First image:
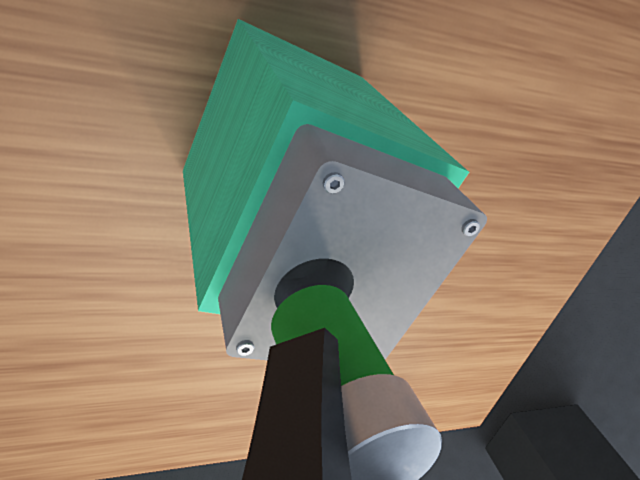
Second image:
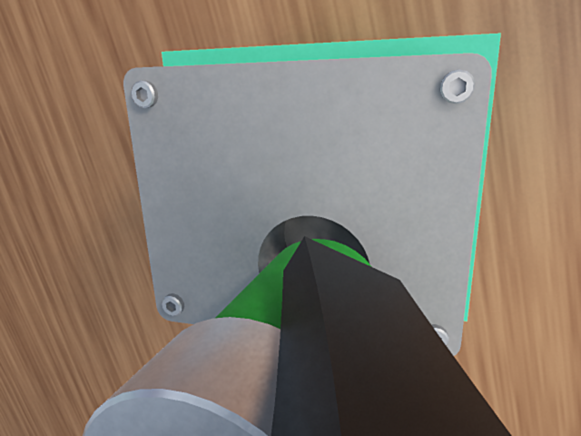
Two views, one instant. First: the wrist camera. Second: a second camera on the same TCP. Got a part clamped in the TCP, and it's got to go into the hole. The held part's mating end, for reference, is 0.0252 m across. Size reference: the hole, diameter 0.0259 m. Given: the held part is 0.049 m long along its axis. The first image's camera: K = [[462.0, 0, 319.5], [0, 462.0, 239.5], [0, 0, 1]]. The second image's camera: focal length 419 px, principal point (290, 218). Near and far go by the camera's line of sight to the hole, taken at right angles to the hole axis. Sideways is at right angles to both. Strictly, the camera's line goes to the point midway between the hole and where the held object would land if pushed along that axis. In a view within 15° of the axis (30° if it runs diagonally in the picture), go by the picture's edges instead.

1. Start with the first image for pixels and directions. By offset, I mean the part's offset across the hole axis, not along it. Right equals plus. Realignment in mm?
4 mm

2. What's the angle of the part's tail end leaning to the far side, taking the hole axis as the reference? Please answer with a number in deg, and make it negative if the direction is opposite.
-1
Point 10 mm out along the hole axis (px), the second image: (301, 291)
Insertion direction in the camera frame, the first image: [-0.28, -0.58, 0.77]
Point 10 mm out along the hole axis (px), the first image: (324, 313)

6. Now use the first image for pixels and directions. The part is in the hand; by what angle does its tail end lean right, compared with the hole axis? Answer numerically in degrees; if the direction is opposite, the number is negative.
+4

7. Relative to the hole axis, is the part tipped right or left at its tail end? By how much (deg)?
Right, 4 degrees
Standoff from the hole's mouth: 0.8 cm
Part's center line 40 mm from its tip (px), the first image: (366, 433)
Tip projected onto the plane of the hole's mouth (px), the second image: (329, 279)

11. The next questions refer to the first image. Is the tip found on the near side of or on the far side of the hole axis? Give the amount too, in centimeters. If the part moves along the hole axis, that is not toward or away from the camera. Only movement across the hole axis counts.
Far side, 0.2 cm

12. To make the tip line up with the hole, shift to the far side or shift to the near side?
Near side
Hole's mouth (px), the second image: (312, 270)
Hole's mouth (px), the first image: (314, 291)
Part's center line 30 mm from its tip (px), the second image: (267, 392)
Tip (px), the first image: (311, 318)
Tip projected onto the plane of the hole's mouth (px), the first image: (304, 299)
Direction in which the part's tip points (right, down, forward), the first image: [-0.33, -0.54, 0.77]
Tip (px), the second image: (322, 297)
